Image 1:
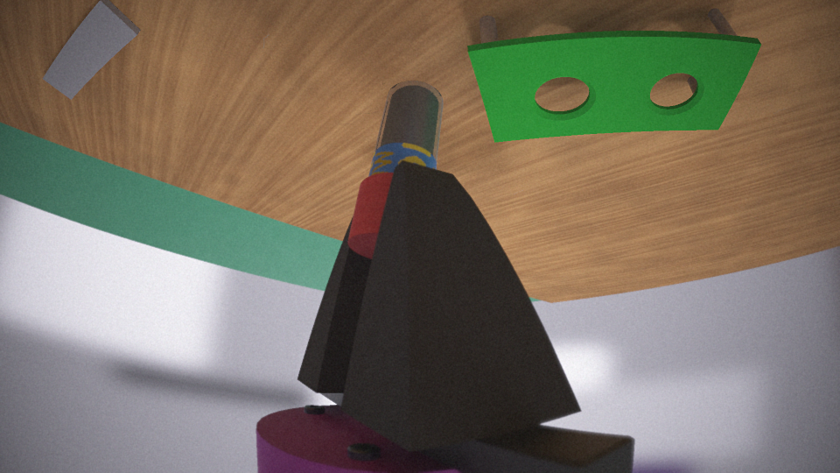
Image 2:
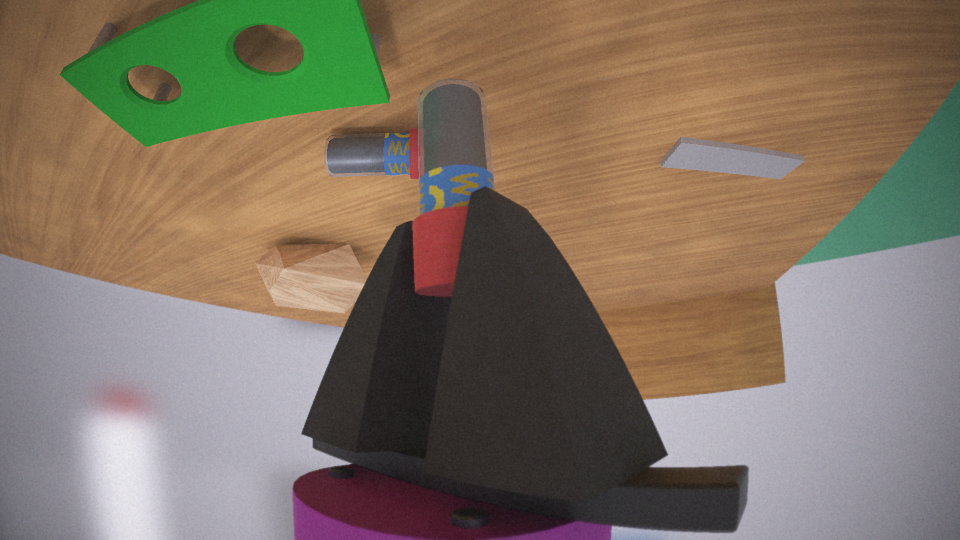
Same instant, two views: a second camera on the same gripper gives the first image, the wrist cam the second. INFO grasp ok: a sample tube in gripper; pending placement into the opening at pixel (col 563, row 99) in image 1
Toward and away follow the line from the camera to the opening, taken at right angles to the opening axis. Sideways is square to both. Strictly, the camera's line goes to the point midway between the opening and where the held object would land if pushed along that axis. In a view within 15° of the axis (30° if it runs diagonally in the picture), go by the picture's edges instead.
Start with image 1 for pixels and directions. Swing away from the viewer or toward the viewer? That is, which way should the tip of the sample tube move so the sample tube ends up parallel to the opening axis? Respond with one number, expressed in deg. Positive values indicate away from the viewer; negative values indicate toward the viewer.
-3

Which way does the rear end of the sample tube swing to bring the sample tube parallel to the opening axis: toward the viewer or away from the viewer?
away

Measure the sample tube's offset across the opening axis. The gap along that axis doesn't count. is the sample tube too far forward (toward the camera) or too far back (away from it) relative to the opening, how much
too far forward, 11 mm

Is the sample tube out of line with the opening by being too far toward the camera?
Yes

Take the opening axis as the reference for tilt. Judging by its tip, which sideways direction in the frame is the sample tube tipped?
Right

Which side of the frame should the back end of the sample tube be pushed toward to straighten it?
Right
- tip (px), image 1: [415, 98]
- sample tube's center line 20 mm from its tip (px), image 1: [405, 156]
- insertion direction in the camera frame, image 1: [0.06, -0.94, 0.33]
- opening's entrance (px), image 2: [266, 55]
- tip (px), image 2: [451, 96]
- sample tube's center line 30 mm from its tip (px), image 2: [458, 218]
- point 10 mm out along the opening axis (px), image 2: [255, 88]
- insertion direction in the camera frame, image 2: [-0.03, -0.97, 0.25]
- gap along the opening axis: 6 mm
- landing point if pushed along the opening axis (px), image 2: [451, 77]
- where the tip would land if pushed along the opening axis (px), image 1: [416, 83]
